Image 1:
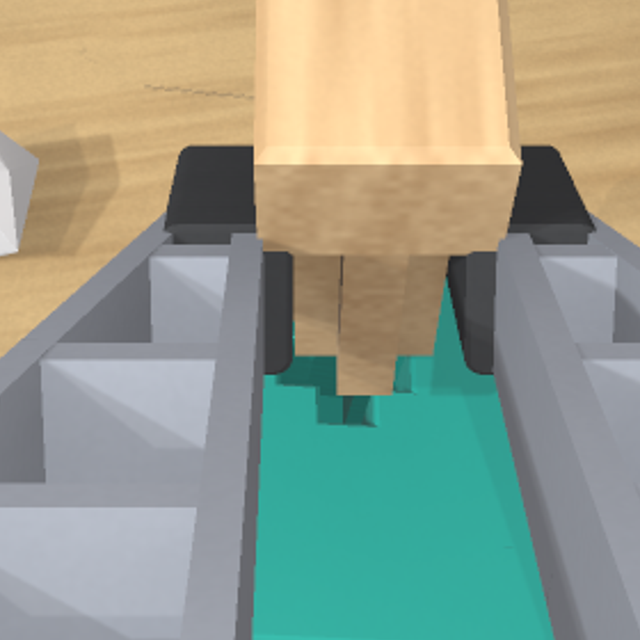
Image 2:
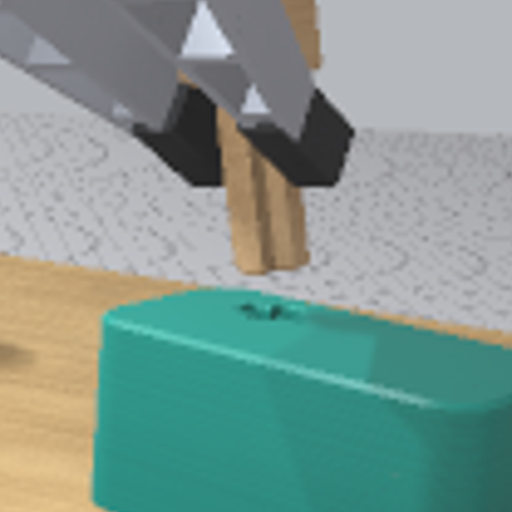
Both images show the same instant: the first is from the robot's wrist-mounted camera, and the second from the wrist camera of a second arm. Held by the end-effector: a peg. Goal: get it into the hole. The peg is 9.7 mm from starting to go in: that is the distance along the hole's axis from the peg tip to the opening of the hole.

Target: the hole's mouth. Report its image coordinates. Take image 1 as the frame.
(346, 361)
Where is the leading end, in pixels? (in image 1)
(362, 333)
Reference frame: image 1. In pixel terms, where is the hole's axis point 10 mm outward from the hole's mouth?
(360, 314)
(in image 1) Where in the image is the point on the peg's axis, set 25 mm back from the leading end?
(370, 226)
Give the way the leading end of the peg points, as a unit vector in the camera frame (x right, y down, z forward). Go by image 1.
[0.00, 0.56, 0.83]
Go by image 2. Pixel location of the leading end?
(272, 267)
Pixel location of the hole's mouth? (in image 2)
(274, 312)
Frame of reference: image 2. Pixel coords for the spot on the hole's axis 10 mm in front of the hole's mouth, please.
(278, 264)
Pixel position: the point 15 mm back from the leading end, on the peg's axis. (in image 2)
(264, 195)
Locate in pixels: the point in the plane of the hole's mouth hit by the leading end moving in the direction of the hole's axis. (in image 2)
(268, 313)
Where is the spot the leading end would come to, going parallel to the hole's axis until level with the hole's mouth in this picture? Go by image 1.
(348, 379)
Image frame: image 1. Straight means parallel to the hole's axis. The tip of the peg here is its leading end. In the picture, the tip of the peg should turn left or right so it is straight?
left
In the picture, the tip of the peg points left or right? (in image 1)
right
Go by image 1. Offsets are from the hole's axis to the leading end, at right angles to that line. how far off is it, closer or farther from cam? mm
closer, 2.1 mm
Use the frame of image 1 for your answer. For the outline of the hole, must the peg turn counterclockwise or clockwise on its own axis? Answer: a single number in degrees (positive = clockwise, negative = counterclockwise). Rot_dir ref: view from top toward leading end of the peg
0
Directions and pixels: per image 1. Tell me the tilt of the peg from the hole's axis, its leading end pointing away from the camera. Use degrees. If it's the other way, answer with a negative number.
10
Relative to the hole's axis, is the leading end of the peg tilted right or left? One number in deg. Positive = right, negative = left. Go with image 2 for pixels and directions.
11
